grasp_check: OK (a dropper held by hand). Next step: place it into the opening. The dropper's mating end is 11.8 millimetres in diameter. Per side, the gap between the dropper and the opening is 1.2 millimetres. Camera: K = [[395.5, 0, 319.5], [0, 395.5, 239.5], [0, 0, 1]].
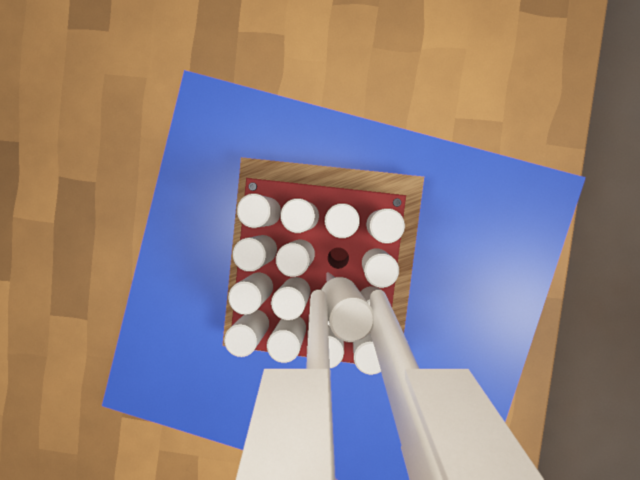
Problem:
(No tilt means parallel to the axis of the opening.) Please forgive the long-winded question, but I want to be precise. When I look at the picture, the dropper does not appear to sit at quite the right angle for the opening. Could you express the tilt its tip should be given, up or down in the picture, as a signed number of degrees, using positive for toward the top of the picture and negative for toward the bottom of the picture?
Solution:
-4°
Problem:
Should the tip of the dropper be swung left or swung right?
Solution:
It should be swung right.
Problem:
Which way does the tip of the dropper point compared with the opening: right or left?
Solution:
Left
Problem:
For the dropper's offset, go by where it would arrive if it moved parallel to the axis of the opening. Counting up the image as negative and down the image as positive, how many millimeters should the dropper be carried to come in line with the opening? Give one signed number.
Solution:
-8.8 mm
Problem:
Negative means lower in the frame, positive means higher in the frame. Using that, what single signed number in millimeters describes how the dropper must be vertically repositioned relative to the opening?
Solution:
+8.8 mm
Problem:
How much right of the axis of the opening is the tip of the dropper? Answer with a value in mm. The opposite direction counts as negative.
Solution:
-6.0
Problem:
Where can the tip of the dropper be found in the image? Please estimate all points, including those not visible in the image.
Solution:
(328, 274)
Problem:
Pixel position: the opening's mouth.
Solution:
(338, 258)
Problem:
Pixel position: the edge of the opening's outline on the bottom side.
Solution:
(338, 268)
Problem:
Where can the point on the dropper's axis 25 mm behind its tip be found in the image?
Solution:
(333, 283)
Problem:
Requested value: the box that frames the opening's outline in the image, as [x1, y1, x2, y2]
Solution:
[327, 247, 349, 268]
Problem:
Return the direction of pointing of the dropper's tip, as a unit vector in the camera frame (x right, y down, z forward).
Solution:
[-0.09, -0.13, 0.99]
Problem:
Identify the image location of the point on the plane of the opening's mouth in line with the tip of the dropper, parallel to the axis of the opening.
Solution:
(329, 271)
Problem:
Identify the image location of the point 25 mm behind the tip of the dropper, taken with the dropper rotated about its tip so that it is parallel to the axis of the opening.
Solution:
(326, 280)
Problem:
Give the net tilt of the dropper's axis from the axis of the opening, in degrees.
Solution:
10
